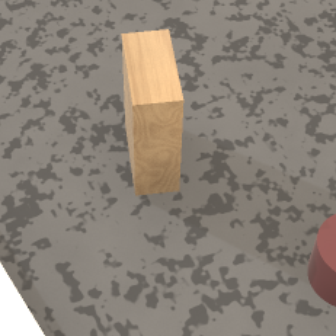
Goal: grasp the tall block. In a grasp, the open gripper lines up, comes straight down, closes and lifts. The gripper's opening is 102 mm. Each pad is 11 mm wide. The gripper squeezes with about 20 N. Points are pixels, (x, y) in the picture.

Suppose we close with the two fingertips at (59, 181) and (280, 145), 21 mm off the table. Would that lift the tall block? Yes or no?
Yes
